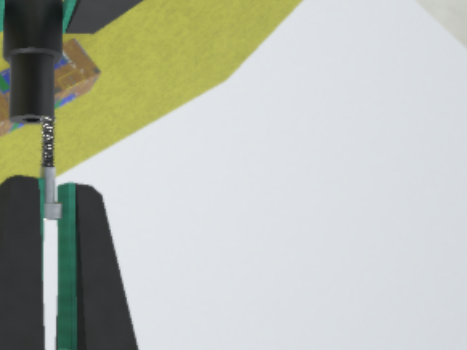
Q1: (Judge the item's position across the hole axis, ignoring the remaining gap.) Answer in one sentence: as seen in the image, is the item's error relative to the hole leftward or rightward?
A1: Its error is rightward.
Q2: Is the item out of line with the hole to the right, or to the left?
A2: right
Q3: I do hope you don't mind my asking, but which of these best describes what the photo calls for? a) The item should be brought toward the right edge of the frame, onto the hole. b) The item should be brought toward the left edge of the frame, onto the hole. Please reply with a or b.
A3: b
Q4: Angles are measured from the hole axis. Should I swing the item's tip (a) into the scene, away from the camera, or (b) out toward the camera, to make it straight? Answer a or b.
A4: a
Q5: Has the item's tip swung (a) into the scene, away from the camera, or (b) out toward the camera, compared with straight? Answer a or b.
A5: b
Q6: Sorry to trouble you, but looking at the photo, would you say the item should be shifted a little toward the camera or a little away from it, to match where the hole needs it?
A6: away
